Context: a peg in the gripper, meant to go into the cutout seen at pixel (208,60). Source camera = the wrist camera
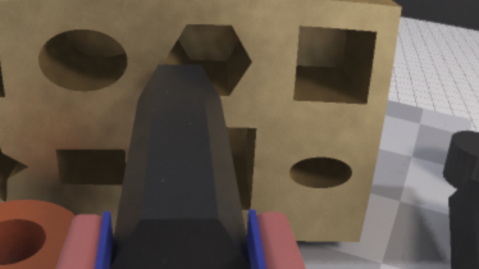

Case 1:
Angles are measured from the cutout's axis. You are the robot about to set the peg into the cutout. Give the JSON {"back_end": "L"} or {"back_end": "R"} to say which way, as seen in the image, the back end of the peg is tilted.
{"back_end": "R"}
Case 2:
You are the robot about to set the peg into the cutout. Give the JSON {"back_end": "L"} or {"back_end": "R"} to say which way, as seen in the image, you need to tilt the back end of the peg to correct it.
{"back_end": "L"}
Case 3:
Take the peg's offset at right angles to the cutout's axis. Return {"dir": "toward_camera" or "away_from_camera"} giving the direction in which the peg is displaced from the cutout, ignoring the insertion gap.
{"dir": "away_from_camera"}
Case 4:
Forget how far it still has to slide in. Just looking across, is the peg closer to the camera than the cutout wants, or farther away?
farther away
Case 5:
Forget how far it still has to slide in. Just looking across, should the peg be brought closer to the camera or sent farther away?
closer
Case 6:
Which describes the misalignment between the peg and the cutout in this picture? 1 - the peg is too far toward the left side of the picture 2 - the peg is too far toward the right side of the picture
1
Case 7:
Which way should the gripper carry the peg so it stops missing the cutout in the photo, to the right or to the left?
It should carry it to the right.
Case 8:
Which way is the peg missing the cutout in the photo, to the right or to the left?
It's missing it to the left.
